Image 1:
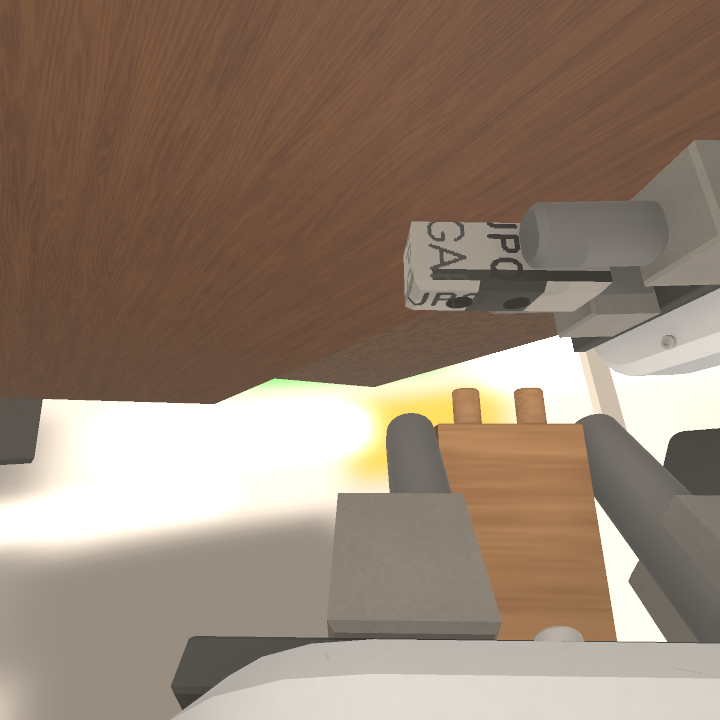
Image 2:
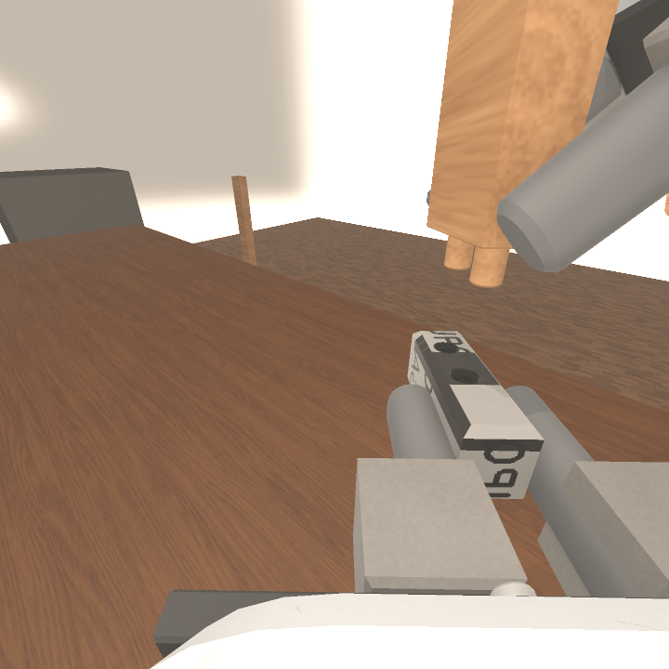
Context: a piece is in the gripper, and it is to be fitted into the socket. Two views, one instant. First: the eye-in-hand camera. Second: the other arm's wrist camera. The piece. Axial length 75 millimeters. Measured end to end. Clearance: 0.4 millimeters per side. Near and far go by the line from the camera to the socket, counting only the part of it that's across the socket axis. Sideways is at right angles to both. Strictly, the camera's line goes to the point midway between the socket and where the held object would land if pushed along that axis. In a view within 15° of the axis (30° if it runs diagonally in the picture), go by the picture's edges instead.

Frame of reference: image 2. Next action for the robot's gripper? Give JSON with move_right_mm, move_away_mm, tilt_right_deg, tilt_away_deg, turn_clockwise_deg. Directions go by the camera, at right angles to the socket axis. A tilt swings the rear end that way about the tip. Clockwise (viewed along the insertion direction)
{"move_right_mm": 0.2, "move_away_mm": 0.1, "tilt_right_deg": 0, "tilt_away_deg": 0, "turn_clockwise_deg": 4}

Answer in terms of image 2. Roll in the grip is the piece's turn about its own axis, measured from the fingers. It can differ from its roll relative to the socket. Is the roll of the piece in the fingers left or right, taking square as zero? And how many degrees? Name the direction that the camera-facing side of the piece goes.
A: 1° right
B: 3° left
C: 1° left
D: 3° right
D

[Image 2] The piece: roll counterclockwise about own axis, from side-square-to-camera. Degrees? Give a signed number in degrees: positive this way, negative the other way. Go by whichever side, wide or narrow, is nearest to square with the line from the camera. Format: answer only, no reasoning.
26
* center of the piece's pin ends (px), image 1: x=496, y=389
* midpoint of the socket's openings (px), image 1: x=487, y=303
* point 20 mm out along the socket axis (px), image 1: x=494, y=366
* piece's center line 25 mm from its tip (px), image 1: x=505, y=481
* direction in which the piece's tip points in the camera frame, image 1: [0.01, -0.96, 0.27]
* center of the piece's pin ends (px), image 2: x=469, y=274
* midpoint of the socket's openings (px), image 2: x=454, y=360
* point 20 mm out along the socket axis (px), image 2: x=466, y=298
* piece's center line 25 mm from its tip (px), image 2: x=488, y=173
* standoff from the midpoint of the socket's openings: 27 mm
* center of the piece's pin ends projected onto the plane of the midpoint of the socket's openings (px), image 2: x=454, y=360
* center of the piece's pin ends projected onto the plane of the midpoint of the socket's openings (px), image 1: x=487, y=303
